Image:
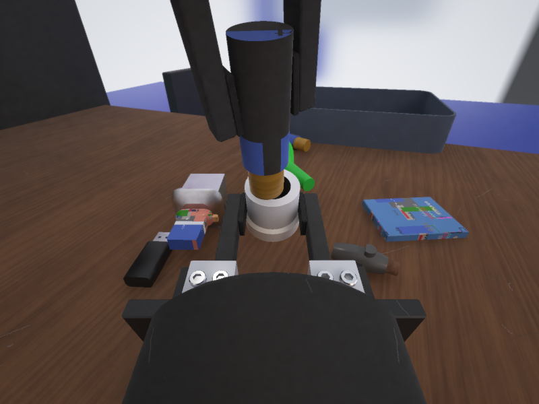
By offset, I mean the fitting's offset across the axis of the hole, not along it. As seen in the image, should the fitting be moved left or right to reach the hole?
Right
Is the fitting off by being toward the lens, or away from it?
Toward the lens, 4.0 mm.
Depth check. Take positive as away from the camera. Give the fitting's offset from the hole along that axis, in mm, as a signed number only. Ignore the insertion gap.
-4.0
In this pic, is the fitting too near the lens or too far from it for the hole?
Too near
